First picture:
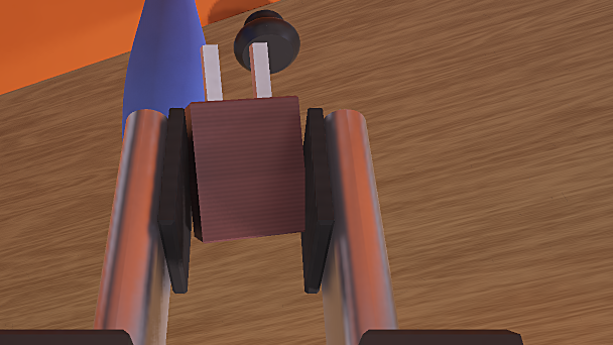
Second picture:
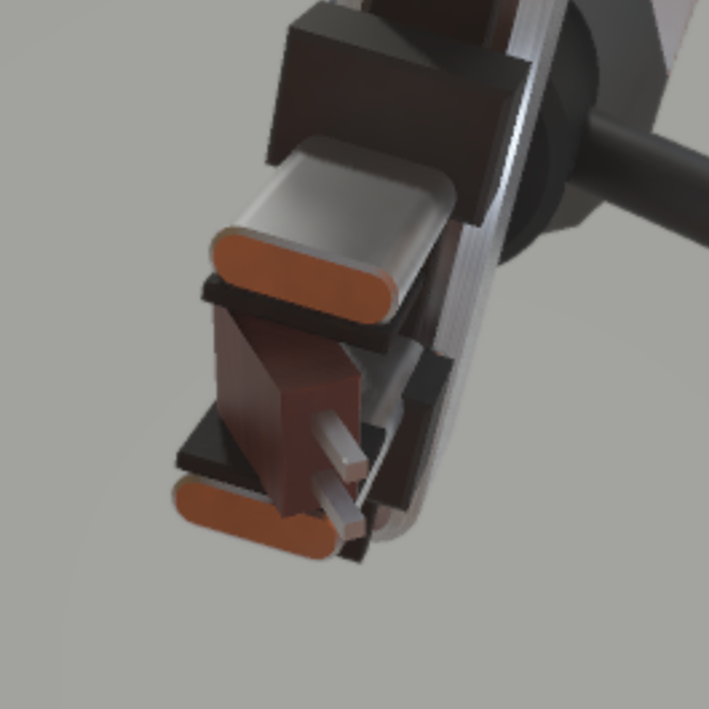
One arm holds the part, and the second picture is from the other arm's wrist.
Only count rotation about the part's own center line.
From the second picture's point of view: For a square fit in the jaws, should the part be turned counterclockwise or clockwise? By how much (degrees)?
clockwise, 13.3°

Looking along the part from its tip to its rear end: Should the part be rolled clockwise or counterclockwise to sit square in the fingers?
clockwise

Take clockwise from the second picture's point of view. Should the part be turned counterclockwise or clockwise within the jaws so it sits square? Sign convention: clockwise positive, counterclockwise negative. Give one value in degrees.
13.3

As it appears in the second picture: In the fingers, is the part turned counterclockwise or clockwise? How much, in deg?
counterclockwise, 13.3°
